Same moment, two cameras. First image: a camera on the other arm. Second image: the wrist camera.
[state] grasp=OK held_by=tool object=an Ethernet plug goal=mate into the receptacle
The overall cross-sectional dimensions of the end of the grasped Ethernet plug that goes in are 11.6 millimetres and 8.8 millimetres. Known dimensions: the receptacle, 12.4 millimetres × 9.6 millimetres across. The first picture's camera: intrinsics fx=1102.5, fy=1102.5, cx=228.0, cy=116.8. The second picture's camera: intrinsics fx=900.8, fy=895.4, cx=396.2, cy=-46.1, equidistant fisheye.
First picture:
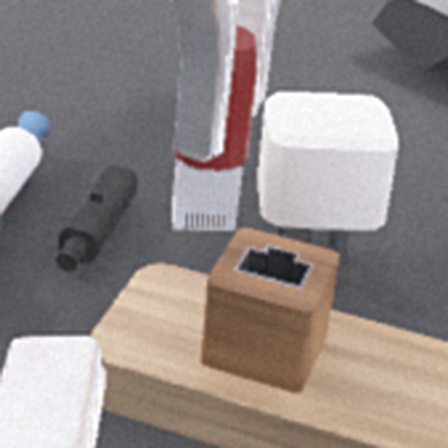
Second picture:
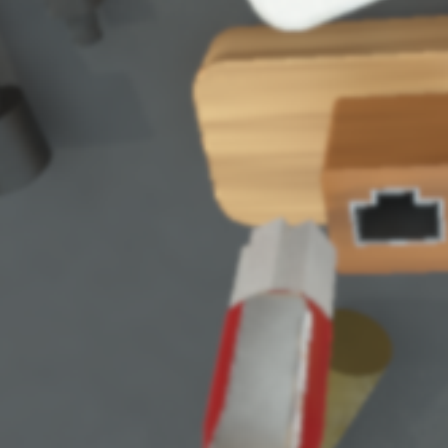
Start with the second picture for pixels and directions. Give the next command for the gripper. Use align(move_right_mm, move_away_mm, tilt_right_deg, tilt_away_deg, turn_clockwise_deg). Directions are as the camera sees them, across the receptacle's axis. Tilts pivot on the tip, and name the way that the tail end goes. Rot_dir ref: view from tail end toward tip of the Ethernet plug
align(14.9, -2.5, -2, 0, 25)
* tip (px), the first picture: [202, 220]
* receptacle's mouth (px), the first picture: [274, 267]
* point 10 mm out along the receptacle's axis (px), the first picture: [279, 224]
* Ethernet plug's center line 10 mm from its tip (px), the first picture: [207, 177]
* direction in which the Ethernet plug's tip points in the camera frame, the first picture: [-0.10, 0.86, 0.50]
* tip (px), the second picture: [289, 247]
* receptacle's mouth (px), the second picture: [398, 222]
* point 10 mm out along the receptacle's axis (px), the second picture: [395, 268]
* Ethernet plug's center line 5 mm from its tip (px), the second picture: [286, 271]
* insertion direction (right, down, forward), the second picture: [0.03, -0.38, 0.92]
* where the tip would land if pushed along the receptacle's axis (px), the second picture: [294, 222]
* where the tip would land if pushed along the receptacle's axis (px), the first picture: [201, 245]
